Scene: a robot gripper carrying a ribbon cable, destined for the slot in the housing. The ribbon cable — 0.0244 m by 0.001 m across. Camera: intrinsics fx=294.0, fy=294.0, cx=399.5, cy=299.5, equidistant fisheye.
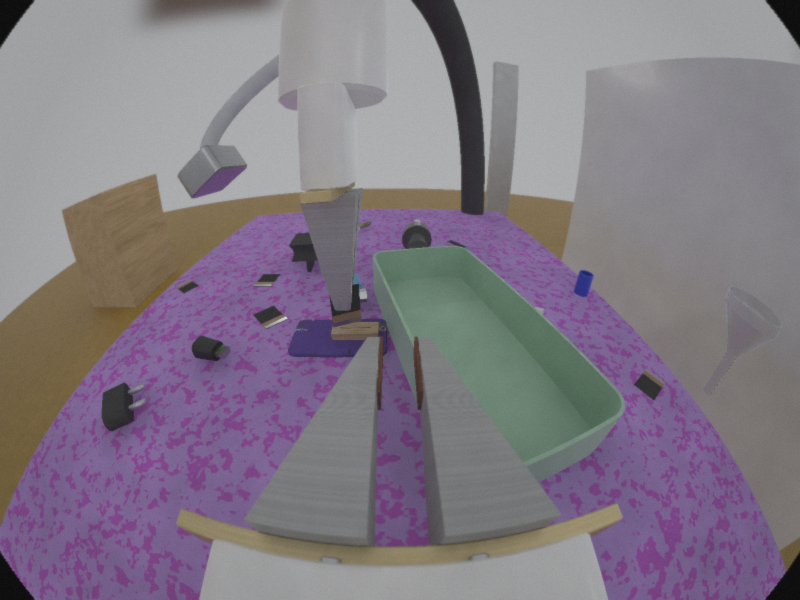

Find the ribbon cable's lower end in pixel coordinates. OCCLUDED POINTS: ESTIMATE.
[347, 323]
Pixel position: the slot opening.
[355, 327]
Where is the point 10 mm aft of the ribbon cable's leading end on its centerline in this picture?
[346, 313]
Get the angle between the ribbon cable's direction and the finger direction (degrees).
0.0°
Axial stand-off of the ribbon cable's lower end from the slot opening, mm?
3.9 mm
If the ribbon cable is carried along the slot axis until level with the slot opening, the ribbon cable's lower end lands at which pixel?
[348, 327]
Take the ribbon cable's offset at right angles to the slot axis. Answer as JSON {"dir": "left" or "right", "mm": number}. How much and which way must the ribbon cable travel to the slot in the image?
{"dir": "right", "mm": 6.0}
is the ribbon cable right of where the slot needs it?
no
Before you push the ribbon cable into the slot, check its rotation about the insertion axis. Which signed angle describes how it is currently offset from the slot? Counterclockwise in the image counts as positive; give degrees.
+24.5°
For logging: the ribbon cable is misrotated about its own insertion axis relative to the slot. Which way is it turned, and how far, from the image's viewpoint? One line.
counterclockwise 24.5 degrees
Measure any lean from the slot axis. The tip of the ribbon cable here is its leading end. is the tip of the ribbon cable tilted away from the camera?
no
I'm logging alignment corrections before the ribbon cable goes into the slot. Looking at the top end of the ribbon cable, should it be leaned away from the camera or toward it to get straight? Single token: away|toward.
toward
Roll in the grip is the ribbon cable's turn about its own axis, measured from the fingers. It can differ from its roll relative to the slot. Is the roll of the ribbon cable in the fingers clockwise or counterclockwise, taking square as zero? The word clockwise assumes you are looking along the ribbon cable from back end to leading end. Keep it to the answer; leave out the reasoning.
counterclockwise
